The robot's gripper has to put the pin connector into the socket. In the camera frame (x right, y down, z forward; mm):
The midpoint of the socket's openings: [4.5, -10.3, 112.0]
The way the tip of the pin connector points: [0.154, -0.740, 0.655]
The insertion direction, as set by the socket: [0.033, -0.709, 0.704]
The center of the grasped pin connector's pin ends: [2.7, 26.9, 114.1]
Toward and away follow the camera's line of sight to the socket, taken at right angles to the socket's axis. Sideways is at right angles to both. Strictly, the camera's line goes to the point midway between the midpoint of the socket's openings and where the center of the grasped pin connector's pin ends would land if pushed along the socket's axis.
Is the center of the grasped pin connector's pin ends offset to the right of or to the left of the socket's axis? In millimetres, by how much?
left, 1.3 mm

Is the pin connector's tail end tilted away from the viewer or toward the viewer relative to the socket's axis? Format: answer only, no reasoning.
away

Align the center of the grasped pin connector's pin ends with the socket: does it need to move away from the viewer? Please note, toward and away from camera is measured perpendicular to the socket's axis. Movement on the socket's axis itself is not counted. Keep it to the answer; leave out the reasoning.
no

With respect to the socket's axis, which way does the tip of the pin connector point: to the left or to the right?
right
